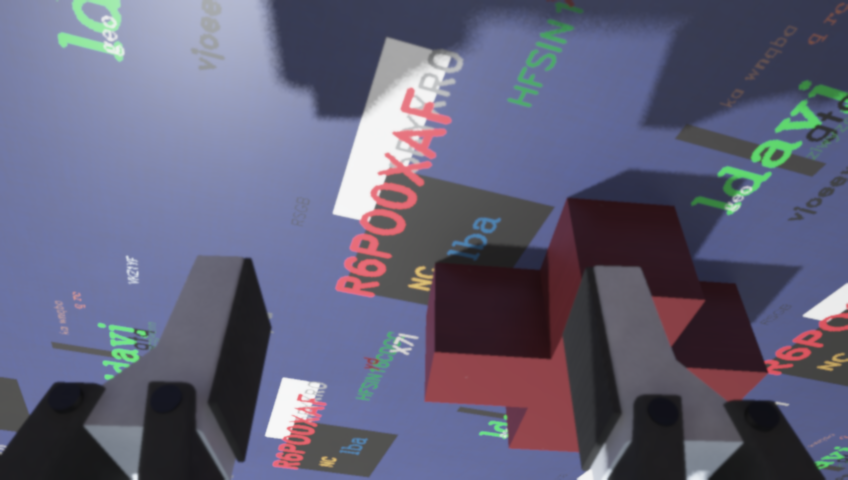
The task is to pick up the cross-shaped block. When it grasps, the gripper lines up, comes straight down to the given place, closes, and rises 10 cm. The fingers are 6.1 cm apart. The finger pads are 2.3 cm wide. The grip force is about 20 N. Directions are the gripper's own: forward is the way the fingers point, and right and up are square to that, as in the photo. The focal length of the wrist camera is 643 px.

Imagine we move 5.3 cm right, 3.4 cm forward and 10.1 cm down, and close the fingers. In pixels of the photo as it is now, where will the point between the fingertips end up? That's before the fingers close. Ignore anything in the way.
[567, 390]

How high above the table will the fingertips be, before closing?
1.3 cm

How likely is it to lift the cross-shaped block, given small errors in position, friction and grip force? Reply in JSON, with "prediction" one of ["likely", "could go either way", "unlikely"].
{"prediction": "likely"}
